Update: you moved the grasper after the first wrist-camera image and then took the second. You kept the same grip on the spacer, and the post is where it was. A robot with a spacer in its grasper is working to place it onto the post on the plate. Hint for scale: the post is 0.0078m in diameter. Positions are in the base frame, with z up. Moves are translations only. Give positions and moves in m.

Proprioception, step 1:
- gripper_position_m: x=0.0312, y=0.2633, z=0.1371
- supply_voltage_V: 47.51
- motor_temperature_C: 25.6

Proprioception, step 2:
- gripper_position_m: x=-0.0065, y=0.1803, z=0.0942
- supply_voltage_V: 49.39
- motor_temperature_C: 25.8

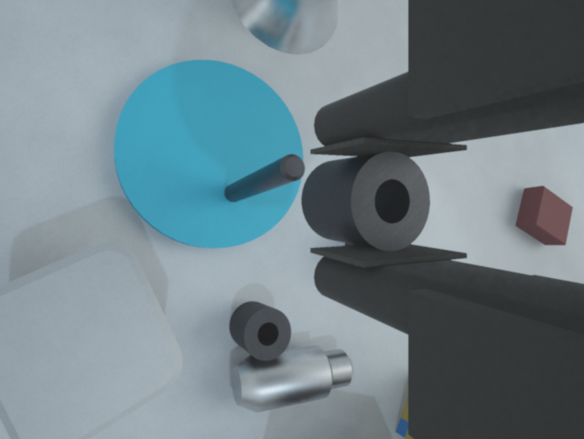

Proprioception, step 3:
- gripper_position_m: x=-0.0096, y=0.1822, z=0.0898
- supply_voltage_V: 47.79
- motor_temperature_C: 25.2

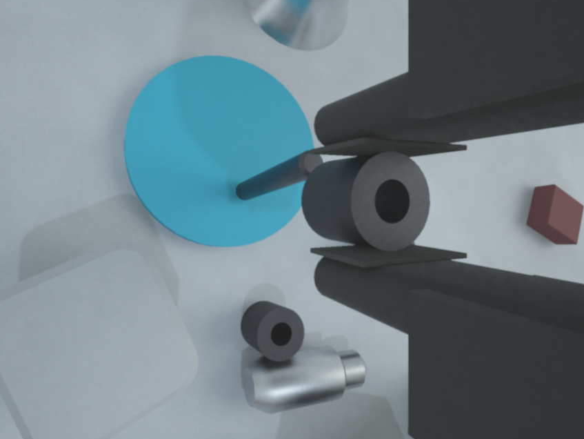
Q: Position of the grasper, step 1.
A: x=0.0312, y=0.2633, z=0.1371
